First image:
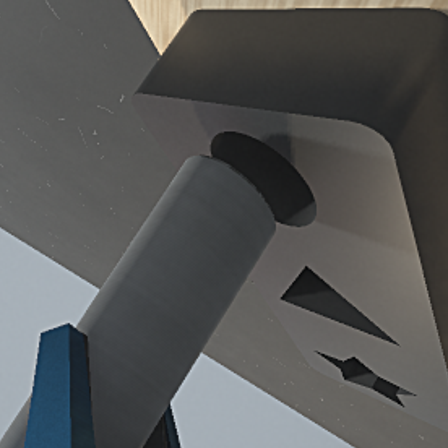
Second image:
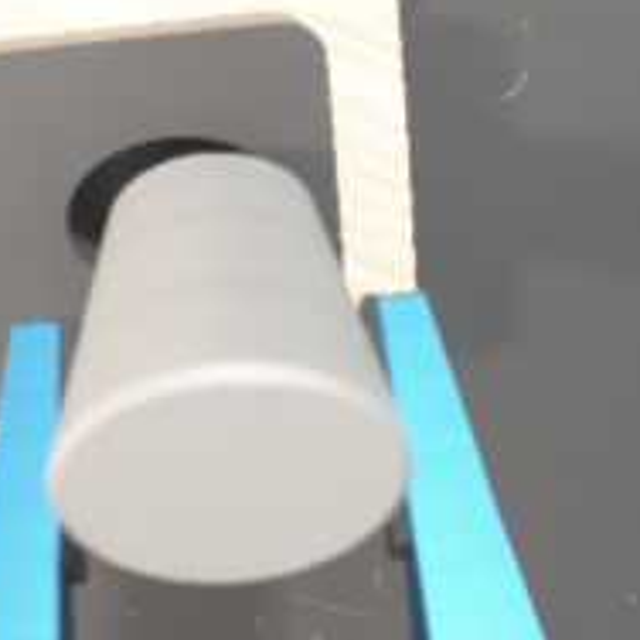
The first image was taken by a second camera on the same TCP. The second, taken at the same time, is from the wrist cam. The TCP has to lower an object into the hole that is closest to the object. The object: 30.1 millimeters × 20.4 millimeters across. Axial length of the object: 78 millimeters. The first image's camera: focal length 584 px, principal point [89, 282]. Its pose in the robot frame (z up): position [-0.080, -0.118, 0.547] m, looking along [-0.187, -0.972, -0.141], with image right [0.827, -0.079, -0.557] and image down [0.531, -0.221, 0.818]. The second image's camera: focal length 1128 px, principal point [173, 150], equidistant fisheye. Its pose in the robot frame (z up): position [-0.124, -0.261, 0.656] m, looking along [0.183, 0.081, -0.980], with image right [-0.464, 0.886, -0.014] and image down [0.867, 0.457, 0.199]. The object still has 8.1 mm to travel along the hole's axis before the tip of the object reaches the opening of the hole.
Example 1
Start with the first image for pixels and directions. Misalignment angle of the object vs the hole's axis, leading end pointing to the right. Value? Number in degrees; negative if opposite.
-1
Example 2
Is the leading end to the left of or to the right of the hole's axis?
left
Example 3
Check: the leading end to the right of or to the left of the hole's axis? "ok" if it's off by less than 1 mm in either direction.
left
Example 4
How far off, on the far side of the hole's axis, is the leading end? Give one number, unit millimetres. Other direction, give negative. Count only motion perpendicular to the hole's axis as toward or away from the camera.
-4
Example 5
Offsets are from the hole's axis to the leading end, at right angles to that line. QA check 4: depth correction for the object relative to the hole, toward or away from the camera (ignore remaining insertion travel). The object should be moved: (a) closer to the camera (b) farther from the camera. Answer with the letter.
b
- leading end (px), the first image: [232, 196]
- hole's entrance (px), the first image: [262, 182]
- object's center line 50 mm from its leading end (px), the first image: [105, 395]
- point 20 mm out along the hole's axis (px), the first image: [215, 255]
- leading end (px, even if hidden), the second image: [212, 220]
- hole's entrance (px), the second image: [176, 216]
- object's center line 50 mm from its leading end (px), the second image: [221, 353]
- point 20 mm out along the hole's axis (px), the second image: [175, 253]
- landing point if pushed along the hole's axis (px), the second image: [211, 207]
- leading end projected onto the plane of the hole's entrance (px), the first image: [251, 167]
